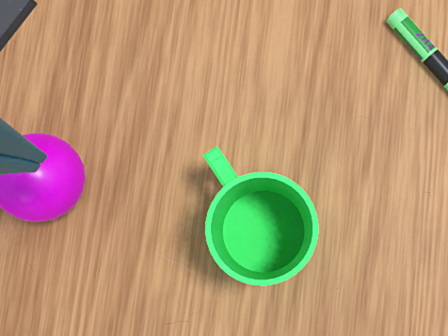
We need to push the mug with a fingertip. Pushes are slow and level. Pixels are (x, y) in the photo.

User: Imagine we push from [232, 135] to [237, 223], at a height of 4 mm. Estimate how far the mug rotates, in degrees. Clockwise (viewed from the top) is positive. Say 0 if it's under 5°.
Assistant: -44
